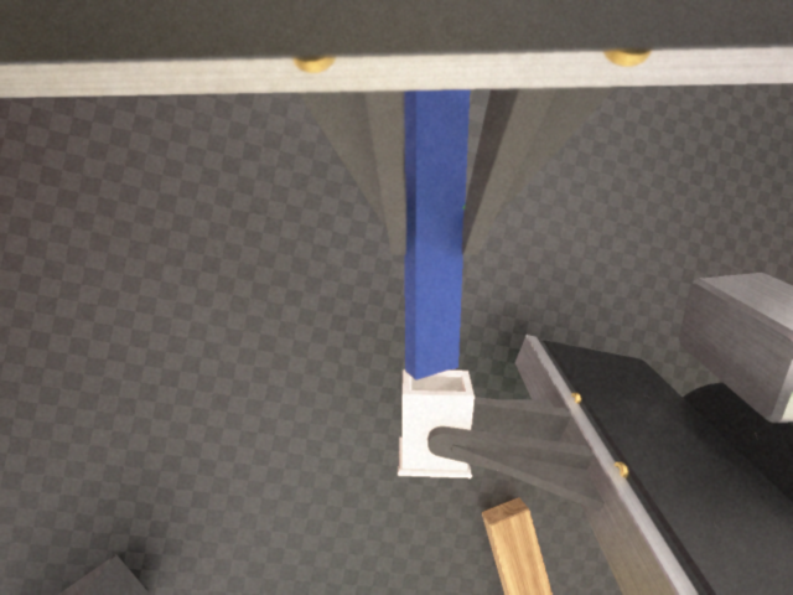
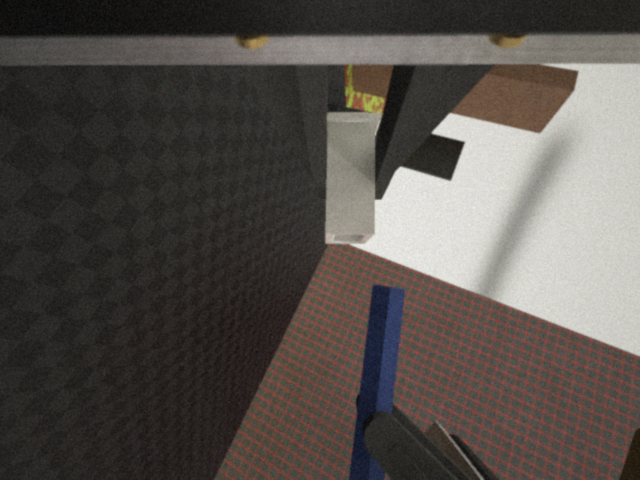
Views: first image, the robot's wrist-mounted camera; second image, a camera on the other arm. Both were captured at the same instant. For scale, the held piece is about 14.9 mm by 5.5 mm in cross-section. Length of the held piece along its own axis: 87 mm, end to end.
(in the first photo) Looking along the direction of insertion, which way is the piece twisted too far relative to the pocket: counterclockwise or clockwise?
counterclockwise

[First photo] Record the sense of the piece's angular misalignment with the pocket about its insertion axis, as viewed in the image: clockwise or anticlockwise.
anticlockwise

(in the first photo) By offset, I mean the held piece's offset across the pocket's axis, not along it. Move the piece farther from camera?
Yes

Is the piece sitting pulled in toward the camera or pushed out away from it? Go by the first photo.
Pulled in toward the camera, 14.1 mm.

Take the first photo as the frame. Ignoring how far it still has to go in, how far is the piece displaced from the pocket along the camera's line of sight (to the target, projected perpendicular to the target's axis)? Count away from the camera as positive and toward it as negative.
-14.1 mm

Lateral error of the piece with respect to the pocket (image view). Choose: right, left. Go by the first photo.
Left

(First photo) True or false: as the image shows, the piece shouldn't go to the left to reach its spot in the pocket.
True

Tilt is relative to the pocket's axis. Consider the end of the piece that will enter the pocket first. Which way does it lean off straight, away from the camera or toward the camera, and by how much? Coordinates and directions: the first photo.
Toward the camera, 7°

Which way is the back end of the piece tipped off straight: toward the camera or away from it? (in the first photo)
The back end is tipped away from the camera.

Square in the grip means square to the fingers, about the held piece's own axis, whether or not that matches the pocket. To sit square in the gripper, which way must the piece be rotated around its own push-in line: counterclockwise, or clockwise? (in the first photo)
It must be rotated clockwise, by 31 degrees.

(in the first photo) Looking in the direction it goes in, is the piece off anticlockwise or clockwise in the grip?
anticlockwise
